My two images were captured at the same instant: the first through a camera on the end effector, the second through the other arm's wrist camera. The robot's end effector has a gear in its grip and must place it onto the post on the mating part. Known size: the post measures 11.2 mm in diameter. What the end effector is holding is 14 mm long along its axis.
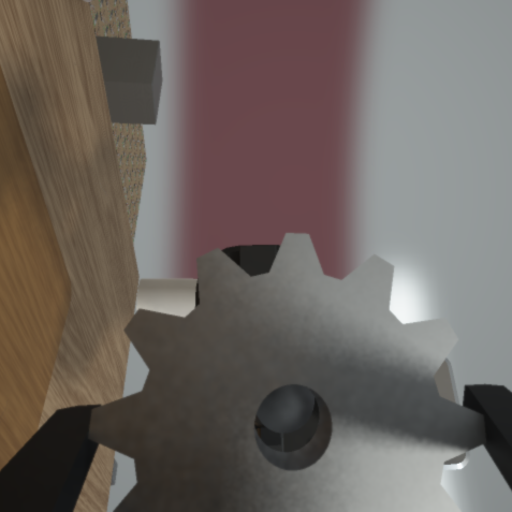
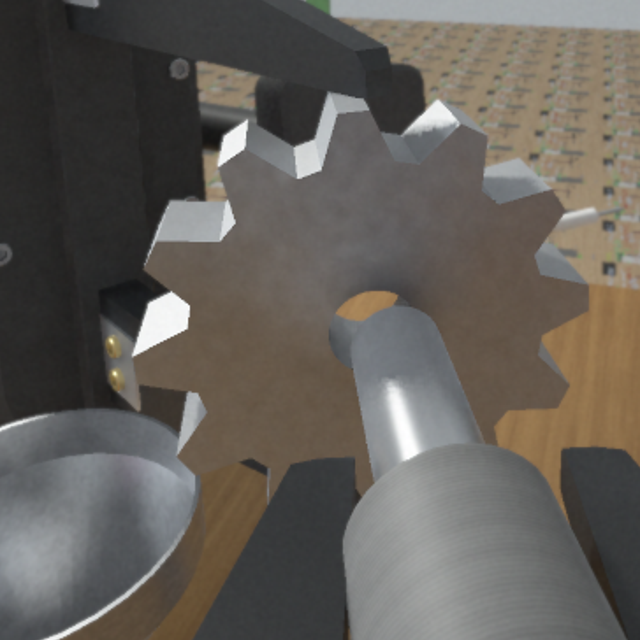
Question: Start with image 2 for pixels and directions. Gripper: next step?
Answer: Move the gear 2.1 mm right. Then guide it straight on.
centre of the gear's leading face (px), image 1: (286, 415)
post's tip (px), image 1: (284, 399)
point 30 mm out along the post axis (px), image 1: (300, 419)
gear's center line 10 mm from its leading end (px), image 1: (291, 422)
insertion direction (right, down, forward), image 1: [-0.09, 0.32, 0.94]
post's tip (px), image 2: (396, 347)
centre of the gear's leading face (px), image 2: (374, 332)
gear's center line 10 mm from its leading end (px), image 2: (365, 297)
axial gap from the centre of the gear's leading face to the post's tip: 4.4 mm
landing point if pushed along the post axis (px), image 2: (378, 349)
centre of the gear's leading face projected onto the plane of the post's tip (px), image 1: (284, 412)
